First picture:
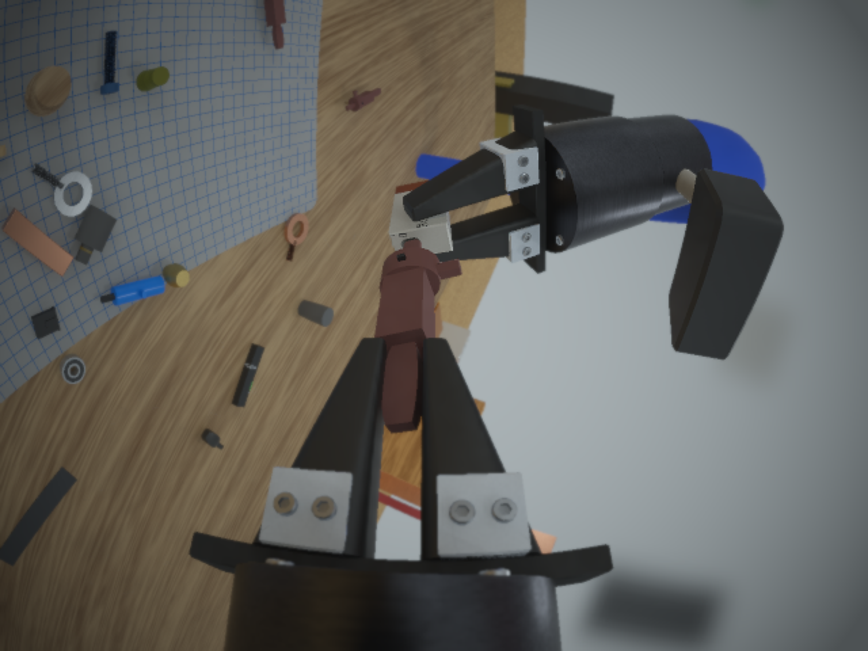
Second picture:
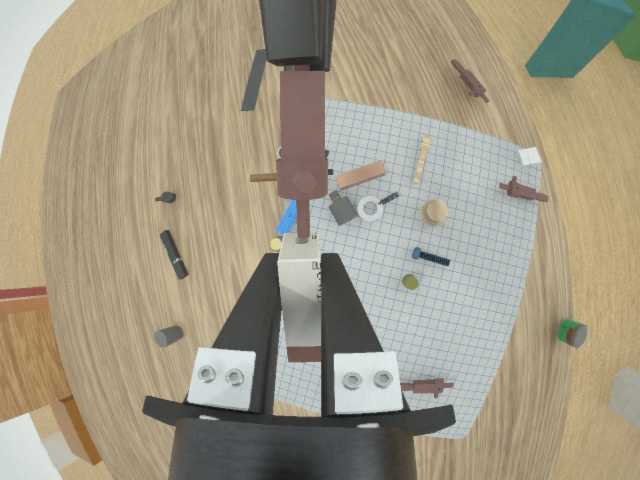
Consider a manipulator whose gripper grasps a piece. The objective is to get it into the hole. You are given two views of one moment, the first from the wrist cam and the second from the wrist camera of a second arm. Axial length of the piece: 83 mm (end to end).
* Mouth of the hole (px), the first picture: (410, 243)
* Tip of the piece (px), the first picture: (412, 244)
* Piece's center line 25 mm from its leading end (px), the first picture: (409, 282)
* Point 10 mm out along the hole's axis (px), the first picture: (409, 257)
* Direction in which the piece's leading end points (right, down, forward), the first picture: [-0.01, -0.70, 0.72]
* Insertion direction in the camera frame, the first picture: [-0.02, -0.70, 0.71]
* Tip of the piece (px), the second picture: (303, 234)
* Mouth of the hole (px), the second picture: (301, 239)
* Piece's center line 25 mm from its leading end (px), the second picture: (302, 166)
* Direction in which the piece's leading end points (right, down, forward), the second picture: [0.00, 0.92, 0.39]
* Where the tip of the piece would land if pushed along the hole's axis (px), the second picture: (303, 240)
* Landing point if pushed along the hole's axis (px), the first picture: (412, 241)

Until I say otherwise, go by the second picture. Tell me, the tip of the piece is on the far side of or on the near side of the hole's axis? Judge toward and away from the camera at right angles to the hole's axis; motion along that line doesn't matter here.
Near side

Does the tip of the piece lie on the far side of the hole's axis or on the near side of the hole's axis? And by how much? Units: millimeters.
1.1 mm to the near side

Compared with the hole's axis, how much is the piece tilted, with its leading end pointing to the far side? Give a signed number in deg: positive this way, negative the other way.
0

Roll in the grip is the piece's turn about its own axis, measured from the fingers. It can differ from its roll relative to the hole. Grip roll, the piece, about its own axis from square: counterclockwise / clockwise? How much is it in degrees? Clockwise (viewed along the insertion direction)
16° counterclockwise

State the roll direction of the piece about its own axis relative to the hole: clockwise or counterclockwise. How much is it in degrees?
5° counterclockwise

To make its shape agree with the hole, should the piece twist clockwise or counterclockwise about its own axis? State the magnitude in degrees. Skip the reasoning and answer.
5° clockwise
